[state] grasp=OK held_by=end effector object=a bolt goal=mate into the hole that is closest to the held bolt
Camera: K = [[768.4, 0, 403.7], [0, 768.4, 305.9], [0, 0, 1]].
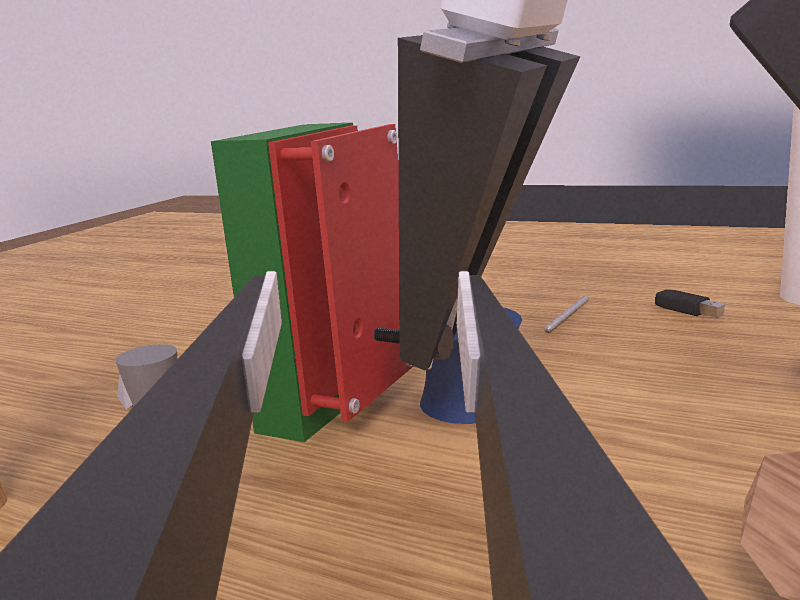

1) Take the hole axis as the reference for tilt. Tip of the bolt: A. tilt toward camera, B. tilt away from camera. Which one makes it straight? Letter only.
A
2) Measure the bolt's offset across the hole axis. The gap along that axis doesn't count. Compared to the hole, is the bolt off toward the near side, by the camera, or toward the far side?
Toward the near side, 3.5 mm.
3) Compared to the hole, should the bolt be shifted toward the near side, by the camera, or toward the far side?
Toward the far side, 3.5 mm.
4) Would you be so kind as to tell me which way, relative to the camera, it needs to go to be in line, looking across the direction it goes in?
Away from the camera
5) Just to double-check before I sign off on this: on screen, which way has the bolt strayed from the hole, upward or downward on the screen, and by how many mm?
Downward, 1.7 mm
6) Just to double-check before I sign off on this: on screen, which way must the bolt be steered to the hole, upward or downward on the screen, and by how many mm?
Upward, 1.7 mm
